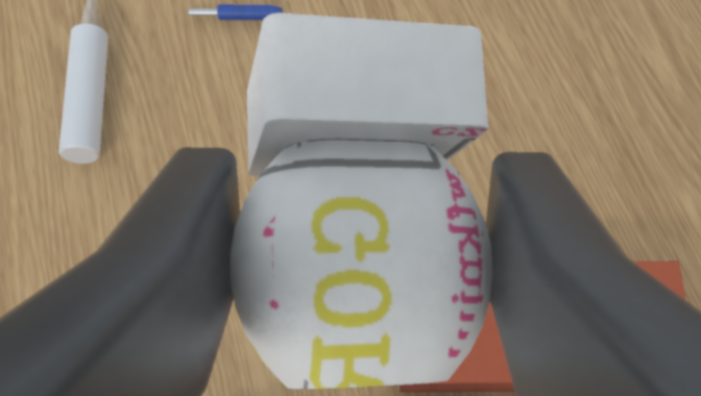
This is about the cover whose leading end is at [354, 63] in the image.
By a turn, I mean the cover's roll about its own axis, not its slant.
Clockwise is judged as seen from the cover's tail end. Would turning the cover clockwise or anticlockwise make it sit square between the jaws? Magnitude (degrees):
13° anticlockwise
